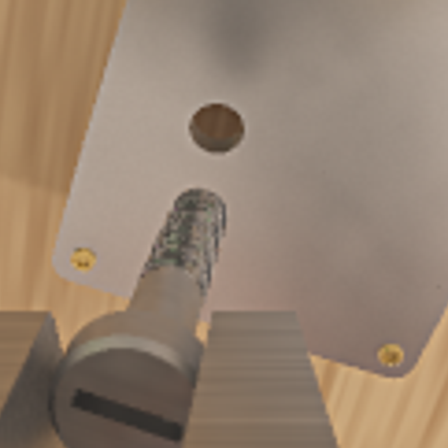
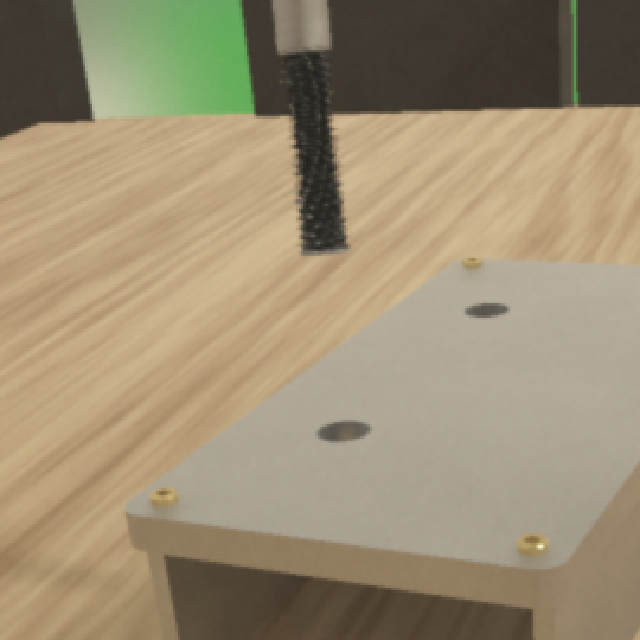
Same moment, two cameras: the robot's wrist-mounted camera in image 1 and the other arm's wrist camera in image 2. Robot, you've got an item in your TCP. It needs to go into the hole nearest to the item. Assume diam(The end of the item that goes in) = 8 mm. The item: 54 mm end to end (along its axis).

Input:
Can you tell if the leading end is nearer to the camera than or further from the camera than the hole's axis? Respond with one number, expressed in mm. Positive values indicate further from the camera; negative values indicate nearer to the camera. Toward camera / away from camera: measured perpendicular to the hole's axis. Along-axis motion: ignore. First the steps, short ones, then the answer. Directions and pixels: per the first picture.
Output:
The first picture: leading end at (199, 213), hole at (216, 128)
The second picture: leading end at (325, 252), hole at (343, 431)
Let g be the gap along the axis, d the offset away from the first picture's camera, and s the offset to the right in the first picture
s ≈ 0.0 mm
In the first picture it looks 11.8 mm out along the axis: 0.41 g + 0.91 d = 11.8
In the second picture it looks 26.8 mm out along the axis: 0.93 g - 0.34 d - 0.13 s = 26.8
Solving: g = 28.8 mm, d = 0.0 mm
Final answer: 0.0
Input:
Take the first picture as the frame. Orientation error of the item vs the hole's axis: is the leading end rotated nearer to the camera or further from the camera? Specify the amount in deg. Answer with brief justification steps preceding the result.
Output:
If it were straight, the item would be seen about 29° from end-on
It's seen about 21° from end-on
Its back end leans 29 - 21 = 8° nearer to the camera, so its leading end points further from the camera
Final answer: Further, 8°
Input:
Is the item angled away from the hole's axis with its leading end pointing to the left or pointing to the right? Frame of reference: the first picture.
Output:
Right
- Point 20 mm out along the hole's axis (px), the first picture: (205, 184)
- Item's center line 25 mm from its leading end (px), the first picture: (172, 286)
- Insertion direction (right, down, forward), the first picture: [-0.01, -0.59, 0.81]
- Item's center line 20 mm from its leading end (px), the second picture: (310, 111)
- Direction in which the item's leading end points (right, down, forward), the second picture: [0.09, 0.93, 0.36]
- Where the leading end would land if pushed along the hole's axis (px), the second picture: (343, 431)
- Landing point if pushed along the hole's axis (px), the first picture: (216, 128)
